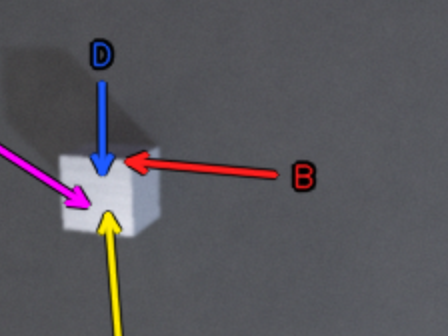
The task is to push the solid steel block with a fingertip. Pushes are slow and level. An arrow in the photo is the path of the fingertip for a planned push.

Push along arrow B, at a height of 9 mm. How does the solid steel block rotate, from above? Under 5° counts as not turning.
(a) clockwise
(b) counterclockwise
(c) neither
b
